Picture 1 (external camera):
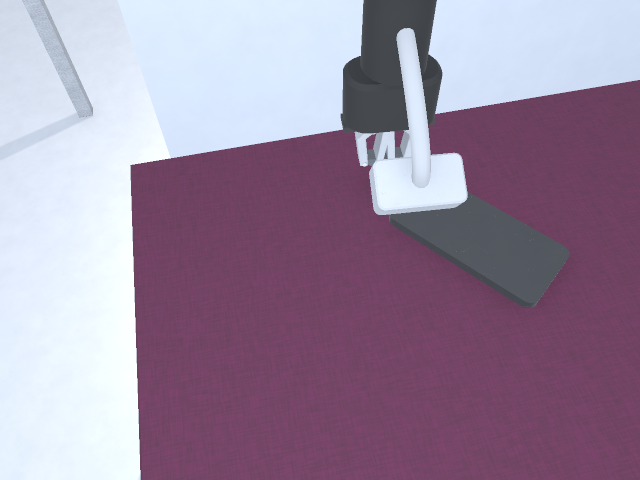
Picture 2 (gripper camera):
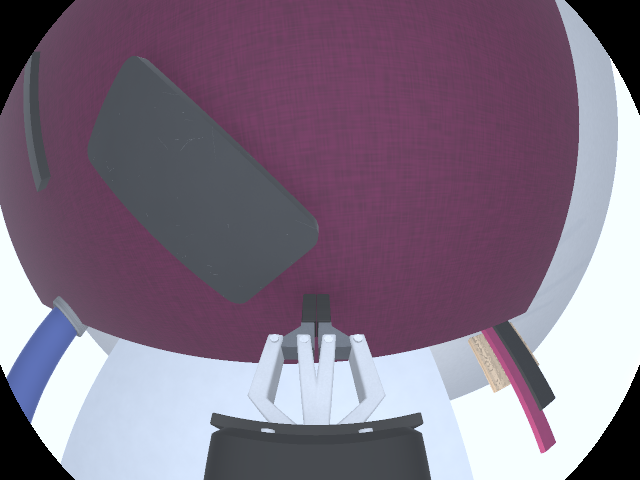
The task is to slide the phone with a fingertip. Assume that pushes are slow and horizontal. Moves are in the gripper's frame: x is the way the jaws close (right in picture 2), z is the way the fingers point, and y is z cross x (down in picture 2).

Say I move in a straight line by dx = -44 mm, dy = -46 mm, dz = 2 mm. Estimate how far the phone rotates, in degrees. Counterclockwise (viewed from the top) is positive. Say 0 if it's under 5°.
0
